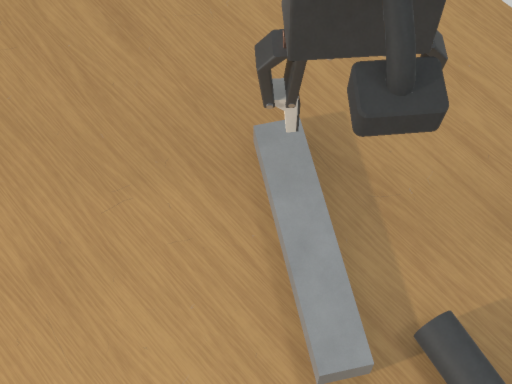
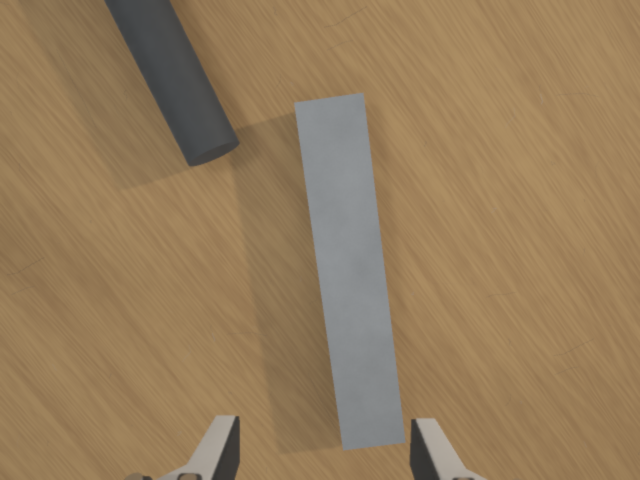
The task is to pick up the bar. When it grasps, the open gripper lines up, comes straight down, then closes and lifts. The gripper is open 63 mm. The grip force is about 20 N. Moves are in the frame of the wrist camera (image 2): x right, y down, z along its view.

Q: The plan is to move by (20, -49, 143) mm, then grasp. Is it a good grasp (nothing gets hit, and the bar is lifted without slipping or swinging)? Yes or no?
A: Yes

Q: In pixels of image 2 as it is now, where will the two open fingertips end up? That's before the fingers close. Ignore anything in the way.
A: (306, 274) and (393, 275)

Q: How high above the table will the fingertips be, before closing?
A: 8 mm

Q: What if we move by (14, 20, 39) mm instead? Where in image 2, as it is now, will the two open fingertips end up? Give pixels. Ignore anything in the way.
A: (287, 441) and (422, 443)

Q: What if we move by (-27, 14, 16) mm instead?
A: (181, 453) and (335, 455)
